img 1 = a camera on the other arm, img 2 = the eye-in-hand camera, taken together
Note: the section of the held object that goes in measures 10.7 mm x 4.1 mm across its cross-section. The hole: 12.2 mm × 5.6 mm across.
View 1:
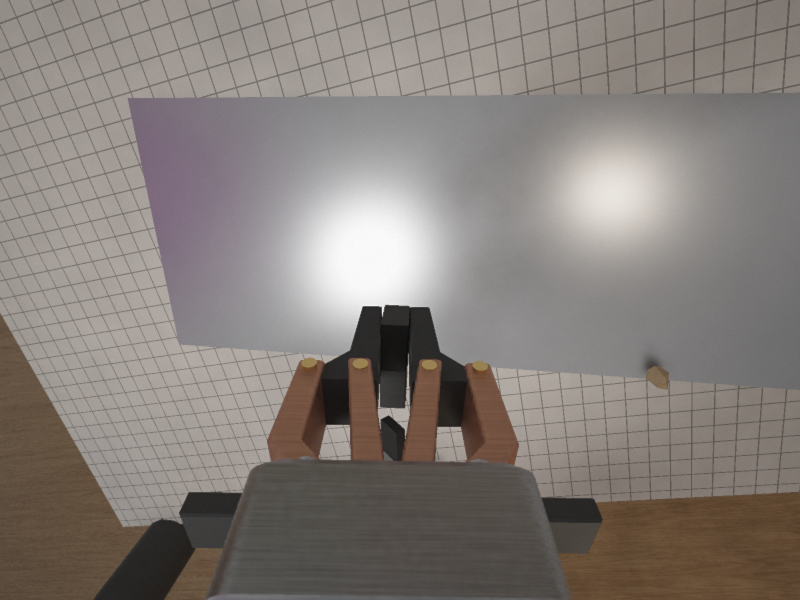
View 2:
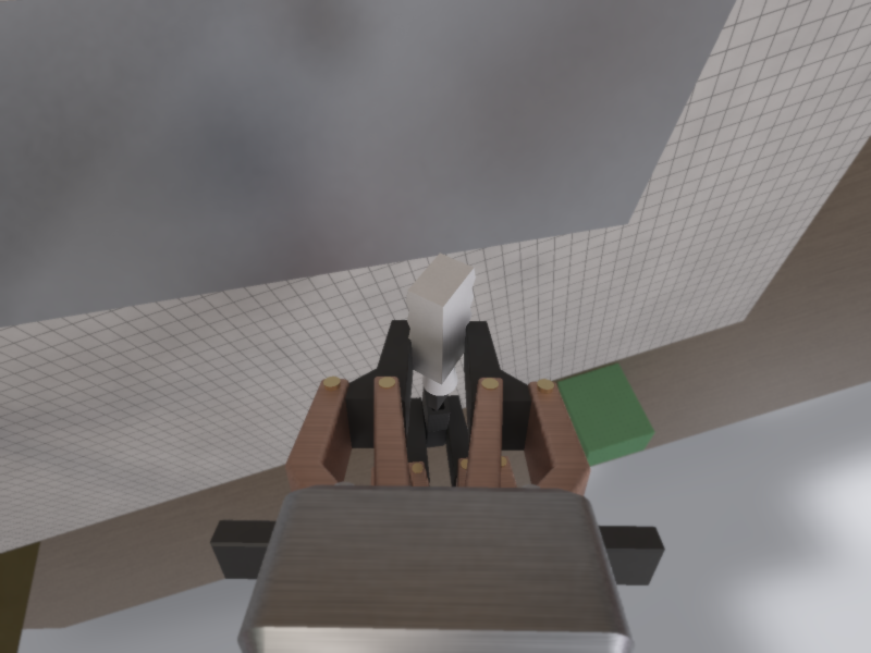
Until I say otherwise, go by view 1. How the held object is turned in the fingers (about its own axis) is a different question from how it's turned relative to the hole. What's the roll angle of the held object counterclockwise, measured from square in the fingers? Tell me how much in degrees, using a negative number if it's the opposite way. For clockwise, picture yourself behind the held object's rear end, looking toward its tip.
-31

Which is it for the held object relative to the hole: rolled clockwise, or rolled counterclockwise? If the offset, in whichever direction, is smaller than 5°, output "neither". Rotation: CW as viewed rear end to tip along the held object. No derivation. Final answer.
clockwise

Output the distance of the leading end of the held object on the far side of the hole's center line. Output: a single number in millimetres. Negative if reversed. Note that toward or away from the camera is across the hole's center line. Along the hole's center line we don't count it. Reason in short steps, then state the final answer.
View 1: tip at (392, 423), hole at (393, 394)
View 2: tip at (439, 399), hole at (436, 397)
Let g be the gap along the axis, d the offset away from view 1's camera, and s the offset to the right in view 1
s ≈ -0.3 mm
In view 1 it looks 10.9 mm out along the axis: 0.8 g - 0.6 d = 10.9
In view 2 it looks -0.5 mm out along the axis: 0.48 g + 0.86 d - 0.17 s = -0.5
Solving: g = 9.3 mm, d = -5.8 mm
=> -5.8
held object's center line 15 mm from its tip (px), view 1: (393, 453)
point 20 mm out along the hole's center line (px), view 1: (392, 435)
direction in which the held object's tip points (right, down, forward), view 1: [-0.02, -0.91, -0.42]
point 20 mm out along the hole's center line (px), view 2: (438, 373)
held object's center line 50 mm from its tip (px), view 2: (440, 325)
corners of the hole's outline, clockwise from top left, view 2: (427, 386), (440, 384), (445, 409), (432, 410)
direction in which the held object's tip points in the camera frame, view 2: [0.00, 0.61, 0.80]
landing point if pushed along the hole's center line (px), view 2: (438, 409)
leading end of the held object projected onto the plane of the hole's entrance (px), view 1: (392, 404)

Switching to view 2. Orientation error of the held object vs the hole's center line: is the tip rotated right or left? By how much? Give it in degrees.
right, 3°

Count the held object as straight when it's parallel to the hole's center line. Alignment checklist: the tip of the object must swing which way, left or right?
left
